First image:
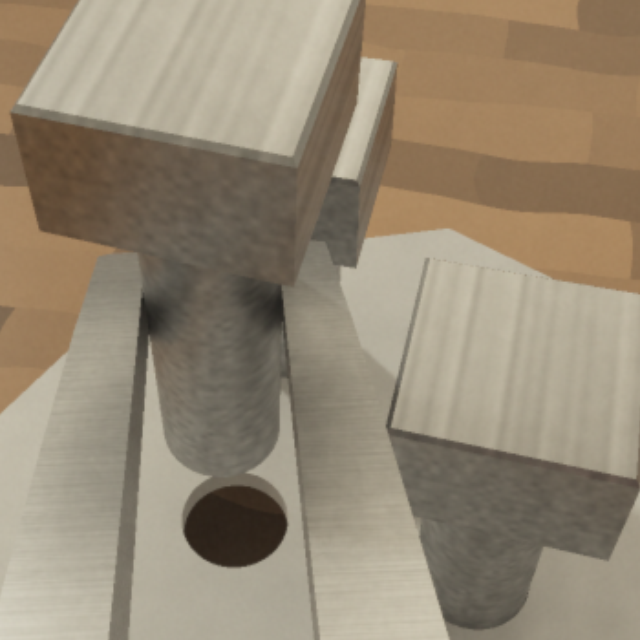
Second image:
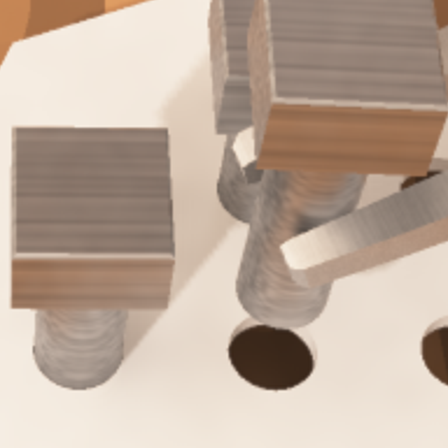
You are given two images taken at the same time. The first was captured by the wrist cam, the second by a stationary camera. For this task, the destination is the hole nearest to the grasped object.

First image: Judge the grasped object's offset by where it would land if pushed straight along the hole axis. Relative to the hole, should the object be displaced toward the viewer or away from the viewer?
Toward the viewer
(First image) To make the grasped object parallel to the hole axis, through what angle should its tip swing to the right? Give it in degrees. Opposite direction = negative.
1
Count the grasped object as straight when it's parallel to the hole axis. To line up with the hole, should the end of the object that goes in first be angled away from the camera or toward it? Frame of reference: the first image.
toward
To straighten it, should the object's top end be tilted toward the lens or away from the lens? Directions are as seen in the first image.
Away from the lens, 3 degrees.
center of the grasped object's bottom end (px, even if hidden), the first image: (222, 433)
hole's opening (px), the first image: (234, 518)
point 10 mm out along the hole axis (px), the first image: (230, 479)
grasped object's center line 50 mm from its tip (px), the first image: (202, 134)
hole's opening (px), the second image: (272, 351)
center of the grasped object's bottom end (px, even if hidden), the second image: (279, 297)
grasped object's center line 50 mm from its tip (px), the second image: (339, 88)
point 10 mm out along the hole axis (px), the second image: (280, 319)
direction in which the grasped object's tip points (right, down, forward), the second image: [-0.09, 0.59, 0.81]
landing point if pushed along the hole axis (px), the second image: (264, 356)
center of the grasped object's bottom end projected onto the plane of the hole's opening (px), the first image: (230, 508)
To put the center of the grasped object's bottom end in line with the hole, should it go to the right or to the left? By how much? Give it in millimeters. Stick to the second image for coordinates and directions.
right, 1.0 mm
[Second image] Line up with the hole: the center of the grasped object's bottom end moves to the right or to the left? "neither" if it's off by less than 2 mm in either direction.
neither
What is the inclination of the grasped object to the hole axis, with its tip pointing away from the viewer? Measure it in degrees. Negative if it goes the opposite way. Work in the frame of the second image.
-3
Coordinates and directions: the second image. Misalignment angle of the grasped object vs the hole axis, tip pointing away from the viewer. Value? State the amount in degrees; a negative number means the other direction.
-3
